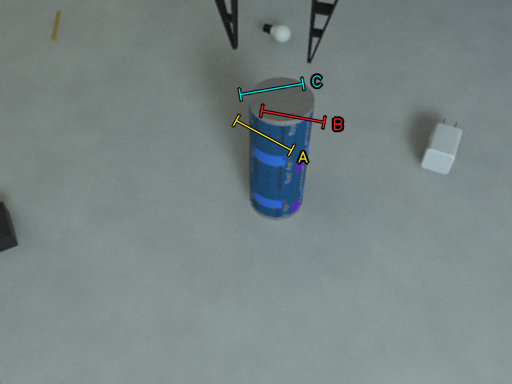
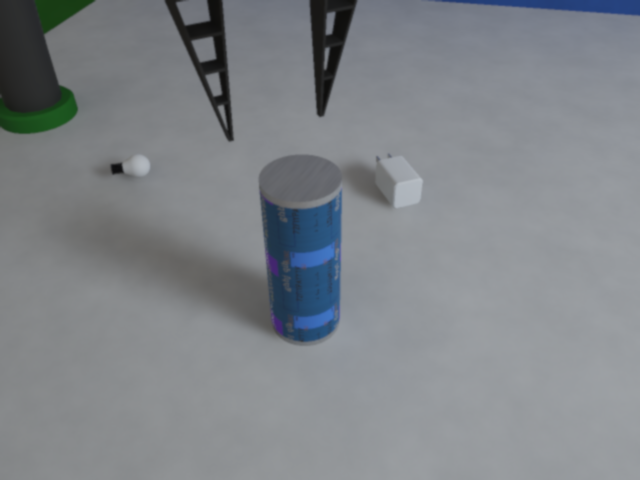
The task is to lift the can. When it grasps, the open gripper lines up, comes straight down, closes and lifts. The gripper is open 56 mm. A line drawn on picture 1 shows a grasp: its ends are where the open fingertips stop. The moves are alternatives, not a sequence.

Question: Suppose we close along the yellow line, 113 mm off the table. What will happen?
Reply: It slips out as the fingers close.

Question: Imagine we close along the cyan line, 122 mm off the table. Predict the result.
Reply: It slips out as the fingers close.
